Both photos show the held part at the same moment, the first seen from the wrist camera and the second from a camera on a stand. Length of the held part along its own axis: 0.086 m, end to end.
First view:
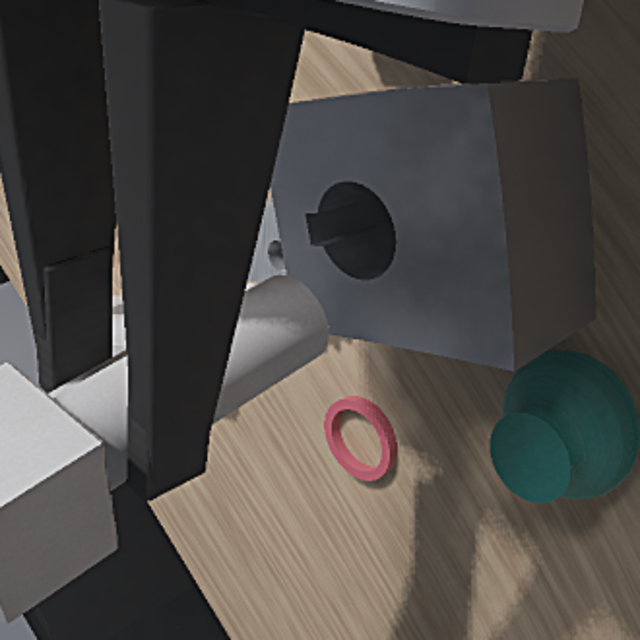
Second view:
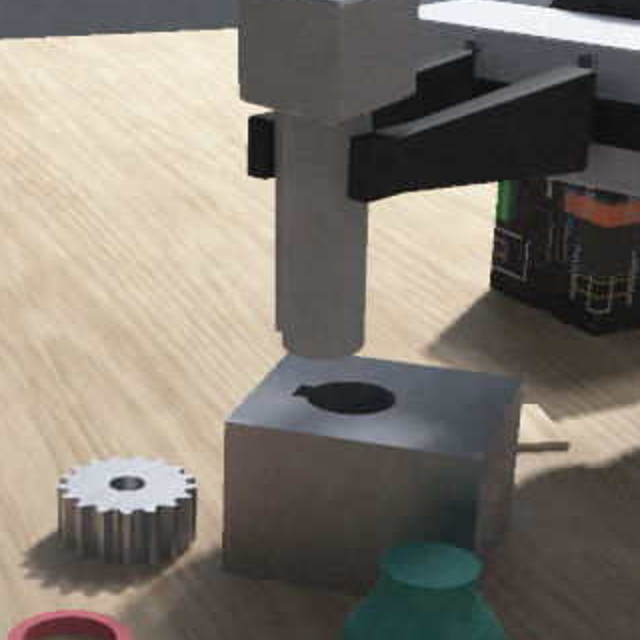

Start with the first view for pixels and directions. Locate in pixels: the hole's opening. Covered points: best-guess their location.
(355, 231)
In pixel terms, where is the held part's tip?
(293, 317)
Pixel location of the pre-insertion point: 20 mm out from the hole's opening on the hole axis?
(292, 252)
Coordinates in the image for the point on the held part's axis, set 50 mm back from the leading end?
(107, 428)
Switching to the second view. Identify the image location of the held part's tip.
(323, 342)
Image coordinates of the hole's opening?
(351, 397)
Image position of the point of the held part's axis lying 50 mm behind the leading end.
(326, 139)
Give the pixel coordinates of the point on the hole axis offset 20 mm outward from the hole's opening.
(355, 321)
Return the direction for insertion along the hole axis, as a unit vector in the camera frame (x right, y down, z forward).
[-0.01, 0.91, 0.42]
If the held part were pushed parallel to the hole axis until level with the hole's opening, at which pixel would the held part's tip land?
(319, 416)
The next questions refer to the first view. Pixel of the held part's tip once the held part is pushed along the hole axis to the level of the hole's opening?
(351, 293)
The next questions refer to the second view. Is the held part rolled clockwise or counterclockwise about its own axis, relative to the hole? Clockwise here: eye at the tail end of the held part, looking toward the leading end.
clockwise
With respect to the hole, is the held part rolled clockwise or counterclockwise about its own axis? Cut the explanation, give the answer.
clockwise
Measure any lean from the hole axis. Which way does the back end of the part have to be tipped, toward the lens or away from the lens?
Away from the lens
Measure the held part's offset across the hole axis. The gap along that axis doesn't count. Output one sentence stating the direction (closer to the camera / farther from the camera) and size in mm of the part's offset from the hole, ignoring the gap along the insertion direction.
The part is 13.4 mm closer to the camera.
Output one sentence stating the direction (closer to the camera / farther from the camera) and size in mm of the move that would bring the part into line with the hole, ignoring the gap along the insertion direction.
Move it 13.4 mm farther from the camera.
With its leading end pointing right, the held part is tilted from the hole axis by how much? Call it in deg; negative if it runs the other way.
1
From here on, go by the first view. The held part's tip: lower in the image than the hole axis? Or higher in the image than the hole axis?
lower
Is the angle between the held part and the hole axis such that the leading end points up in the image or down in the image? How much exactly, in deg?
up, 6°
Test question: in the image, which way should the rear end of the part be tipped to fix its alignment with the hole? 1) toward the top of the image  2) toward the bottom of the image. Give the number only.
1
